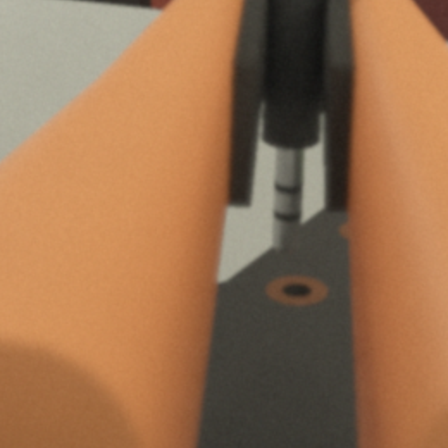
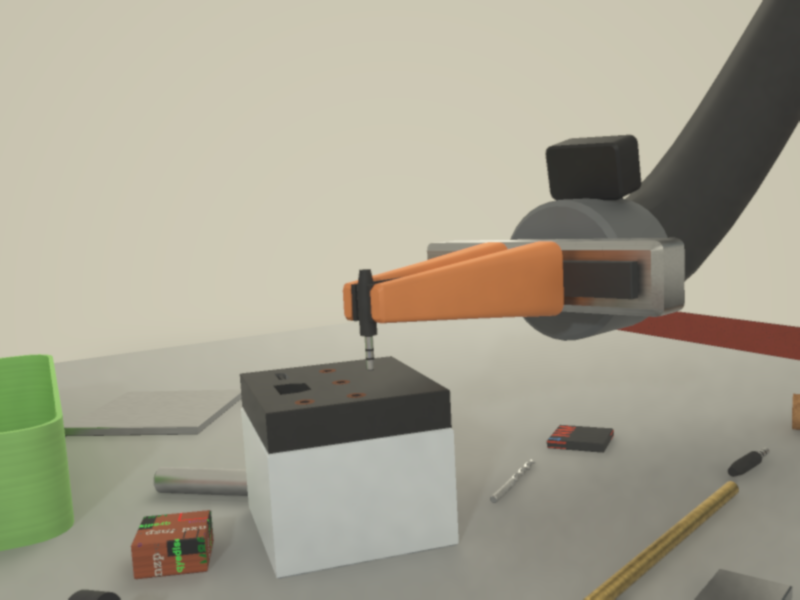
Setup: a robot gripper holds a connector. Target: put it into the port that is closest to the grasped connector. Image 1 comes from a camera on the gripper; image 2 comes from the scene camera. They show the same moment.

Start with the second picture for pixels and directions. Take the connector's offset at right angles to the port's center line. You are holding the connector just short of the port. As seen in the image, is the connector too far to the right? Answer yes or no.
Yes
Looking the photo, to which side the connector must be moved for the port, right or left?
Left
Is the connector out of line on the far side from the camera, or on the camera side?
On the far side from the camera, 4 mm.
